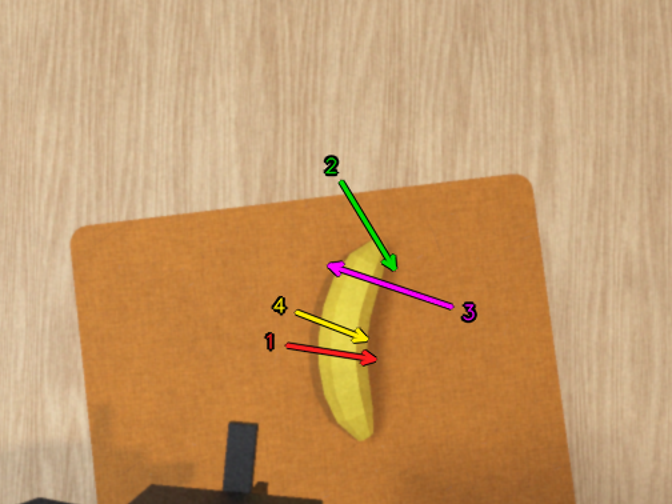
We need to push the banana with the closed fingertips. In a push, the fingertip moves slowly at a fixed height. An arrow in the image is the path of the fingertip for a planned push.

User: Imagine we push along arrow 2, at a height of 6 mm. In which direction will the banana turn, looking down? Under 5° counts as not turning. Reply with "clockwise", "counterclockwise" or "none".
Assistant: clockwise
